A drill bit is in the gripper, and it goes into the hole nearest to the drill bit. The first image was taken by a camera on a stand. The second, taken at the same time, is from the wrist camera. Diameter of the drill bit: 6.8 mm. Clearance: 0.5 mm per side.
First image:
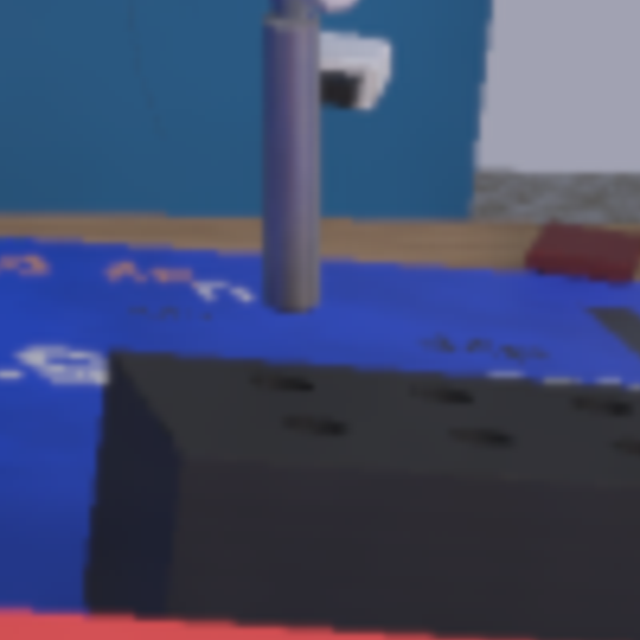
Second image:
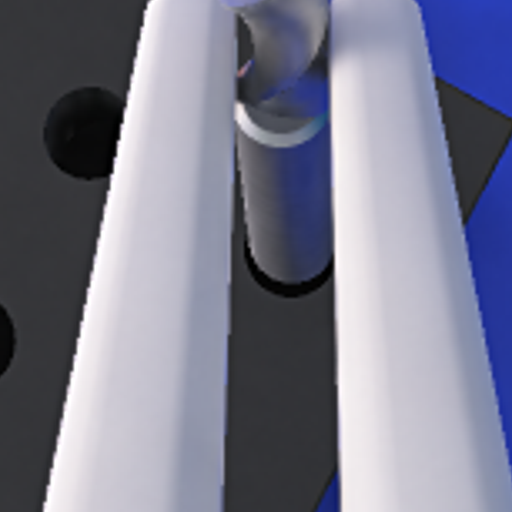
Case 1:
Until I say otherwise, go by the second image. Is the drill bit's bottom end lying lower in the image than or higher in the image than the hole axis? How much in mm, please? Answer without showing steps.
0 mm
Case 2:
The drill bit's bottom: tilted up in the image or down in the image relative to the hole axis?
down
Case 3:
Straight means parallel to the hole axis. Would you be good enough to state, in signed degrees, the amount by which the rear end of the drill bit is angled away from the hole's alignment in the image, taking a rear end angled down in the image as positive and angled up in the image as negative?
-9.9°
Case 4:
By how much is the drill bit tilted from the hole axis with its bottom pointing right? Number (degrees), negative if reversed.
2.0
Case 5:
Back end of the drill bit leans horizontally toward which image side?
Left
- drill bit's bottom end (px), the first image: (291, 305)
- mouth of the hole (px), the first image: (280, 383)
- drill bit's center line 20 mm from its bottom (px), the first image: (291, 141)
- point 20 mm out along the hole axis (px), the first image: (299, 214)
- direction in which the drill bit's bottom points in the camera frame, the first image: [0.01, 0.99, 0.17]
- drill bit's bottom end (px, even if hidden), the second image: (292, 242)
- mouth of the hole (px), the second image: (291, 249)
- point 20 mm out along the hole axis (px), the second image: (294, 222)
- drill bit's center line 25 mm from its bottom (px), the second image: (285, 143)
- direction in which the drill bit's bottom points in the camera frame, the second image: [0.03, 0.50, 0.87]
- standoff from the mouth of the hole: 9 mm
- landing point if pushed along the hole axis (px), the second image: (290, 253)
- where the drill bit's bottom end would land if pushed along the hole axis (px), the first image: (283, 383)
